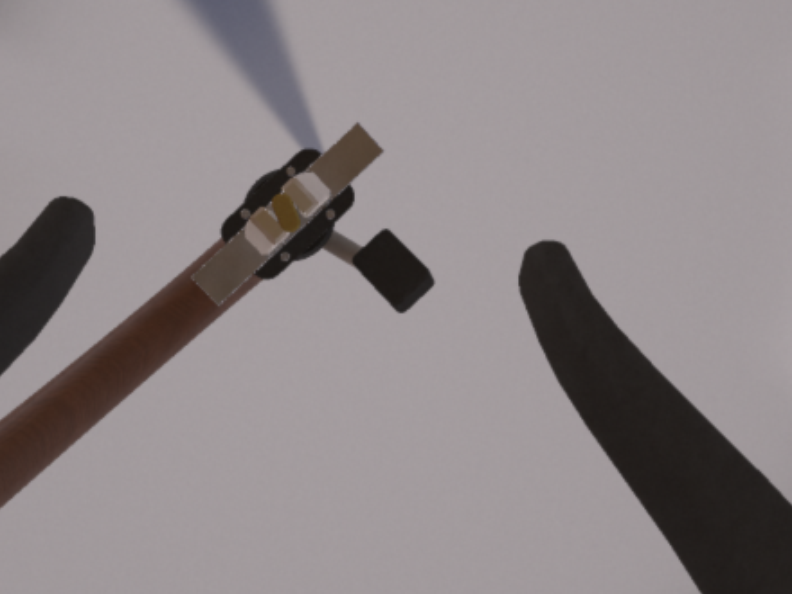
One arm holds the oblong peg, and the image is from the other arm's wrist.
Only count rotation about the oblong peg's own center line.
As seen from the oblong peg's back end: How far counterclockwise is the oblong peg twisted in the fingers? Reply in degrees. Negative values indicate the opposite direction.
19
